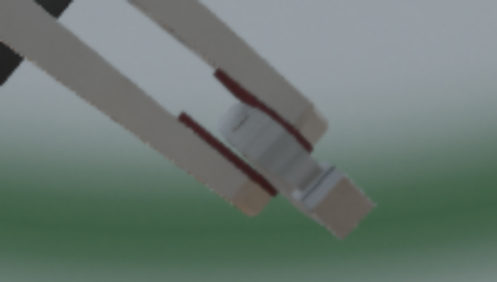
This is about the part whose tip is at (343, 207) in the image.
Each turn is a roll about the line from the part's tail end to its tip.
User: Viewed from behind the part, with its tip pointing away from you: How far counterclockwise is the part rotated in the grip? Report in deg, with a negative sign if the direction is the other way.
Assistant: 4
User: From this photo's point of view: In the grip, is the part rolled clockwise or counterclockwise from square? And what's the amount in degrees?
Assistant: 4 degrees clockwise
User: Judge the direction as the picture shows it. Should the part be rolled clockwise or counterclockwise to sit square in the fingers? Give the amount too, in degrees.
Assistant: 4 degrees counterclockwise
